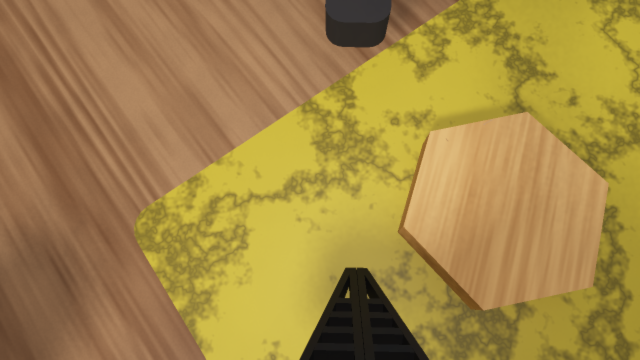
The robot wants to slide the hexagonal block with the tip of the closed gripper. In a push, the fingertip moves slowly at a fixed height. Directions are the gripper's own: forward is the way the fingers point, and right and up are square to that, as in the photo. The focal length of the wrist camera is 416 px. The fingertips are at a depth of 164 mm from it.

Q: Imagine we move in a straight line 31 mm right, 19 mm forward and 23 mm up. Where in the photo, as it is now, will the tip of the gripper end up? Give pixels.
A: (431, 199)

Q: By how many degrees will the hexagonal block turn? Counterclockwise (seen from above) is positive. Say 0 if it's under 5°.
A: -16
